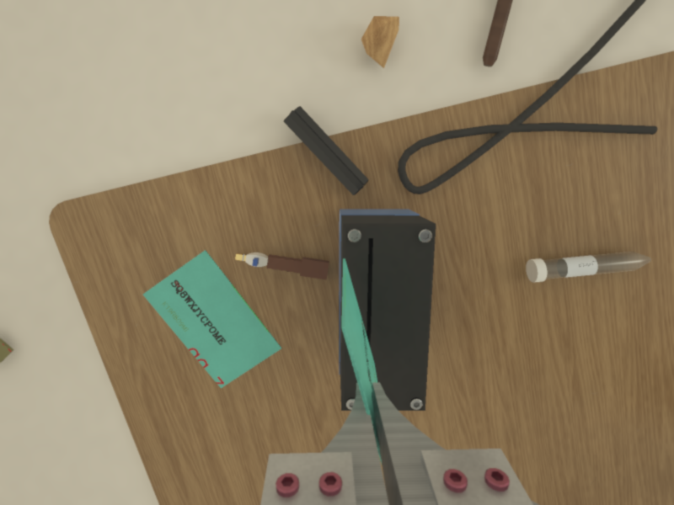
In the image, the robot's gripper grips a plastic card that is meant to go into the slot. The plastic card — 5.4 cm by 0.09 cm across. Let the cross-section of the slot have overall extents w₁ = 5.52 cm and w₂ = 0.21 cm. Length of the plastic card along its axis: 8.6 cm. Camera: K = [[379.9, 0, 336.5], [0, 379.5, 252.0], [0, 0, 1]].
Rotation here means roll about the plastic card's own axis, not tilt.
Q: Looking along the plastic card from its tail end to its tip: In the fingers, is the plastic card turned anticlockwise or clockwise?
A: Anticlockwise
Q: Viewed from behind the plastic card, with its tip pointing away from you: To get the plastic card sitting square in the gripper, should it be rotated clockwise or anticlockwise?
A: Clockwise
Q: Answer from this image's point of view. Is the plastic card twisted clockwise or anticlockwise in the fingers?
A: Anticlockwise
